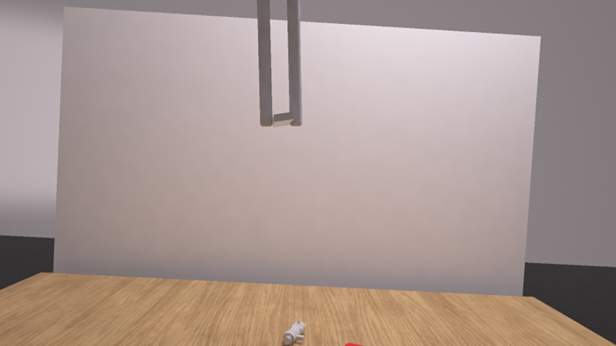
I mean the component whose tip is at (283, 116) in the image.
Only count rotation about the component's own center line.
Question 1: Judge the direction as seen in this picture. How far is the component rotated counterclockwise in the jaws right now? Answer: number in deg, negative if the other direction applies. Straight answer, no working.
+8

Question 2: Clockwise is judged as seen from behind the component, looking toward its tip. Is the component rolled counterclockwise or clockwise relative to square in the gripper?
clockwise

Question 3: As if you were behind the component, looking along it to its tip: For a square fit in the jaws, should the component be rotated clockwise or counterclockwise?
counterclockwise
